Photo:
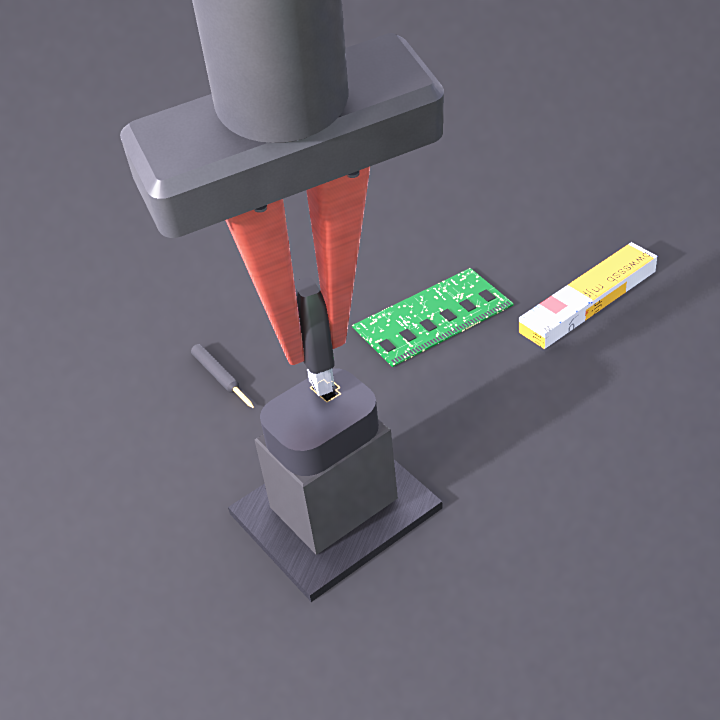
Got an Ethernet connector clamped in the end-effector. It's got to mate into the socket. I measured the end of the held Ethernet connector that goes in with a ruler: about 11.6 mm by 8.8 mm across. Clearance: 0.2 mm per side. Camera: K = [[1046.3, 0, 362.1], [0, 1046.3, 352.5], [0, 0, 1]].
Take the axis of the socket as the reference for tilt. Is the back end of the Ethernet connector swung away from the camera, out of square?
Yes
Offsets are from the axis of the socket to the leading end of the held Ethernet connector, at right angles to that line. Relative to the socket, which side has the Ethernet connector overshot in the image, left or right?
Left
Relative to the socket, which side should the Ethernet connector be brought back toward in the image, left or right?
Right
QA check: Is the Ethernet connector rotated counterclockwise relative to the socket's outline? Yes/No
No
